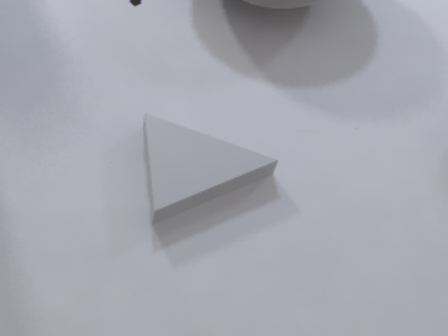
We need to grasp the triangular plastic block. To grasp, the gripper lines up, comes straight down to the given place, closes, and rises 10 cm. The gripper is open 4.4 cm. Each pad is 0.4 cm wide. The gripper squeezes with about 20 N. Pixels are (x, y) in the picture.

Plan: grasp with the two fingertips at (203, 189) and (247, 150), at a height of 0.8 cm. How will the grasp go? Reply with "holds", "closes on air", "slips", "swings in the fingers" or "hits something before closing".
hits something before closing
